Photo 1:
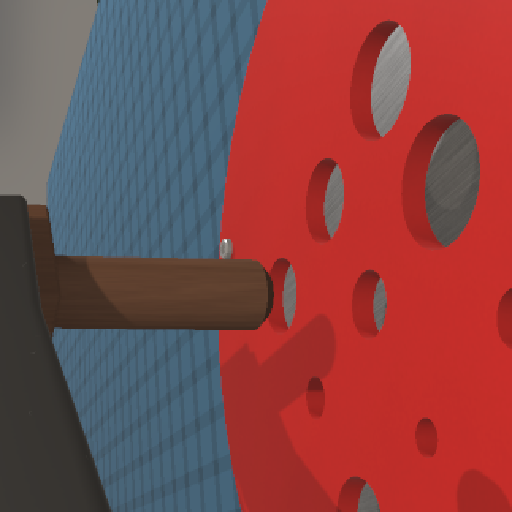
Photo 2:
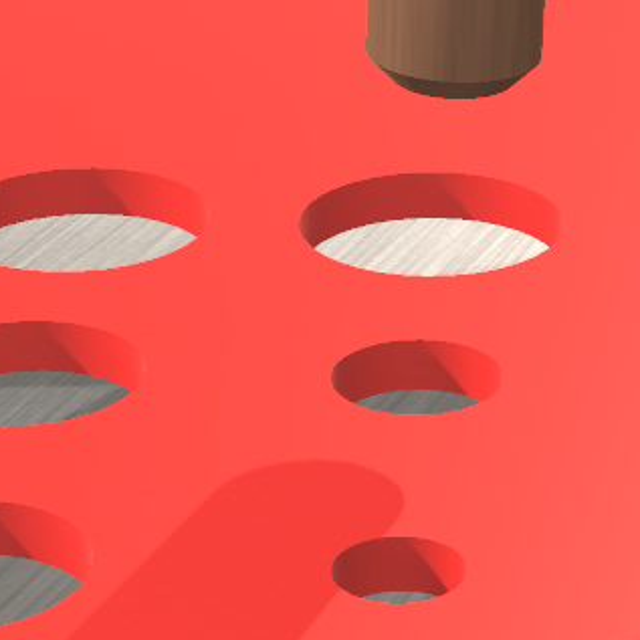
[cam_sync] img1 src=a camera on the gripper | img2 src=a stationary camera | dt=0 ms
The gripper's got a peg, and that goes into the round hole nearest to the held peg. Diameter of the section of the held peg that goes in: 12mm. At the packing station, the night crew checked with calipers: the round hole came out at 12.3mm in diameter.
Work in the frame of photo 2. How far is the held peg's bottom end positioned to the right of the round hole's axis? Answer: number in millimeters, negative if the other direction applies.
2.7

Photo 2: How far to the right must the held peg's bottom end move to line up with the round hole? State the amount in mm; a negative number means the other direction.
-2.7

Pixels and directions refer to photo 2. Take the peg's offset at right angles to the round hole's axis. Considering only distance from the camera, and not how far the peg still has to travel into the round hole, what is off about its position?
It is too far from the camera

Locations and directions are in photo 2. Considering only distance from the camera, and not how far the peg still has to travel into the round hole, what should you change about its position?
Move it closer to the camera
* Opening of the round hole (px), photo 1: (368, 304)
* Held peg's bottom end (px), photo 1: (263, 295)
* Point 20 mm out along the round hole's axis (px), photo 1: (257, 300)
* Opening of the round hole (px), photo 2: (417, 376)
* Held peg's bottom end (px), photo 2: (452, 78)
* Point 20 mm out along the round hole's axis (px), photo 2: (414, 109)
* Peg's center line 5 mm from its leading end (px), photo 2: (455, 7)
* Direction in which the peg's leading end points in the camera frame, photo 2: [-0.05, 0.88, 0.48]
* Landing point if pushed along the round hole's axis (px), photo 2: (454, 352)
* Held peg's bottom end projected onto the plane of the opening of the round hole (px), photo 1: (382, 299)

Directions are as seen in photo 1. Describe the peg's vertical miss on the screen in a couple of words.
Too far up

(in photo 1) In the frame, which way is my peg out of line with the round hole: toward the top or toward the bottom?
top
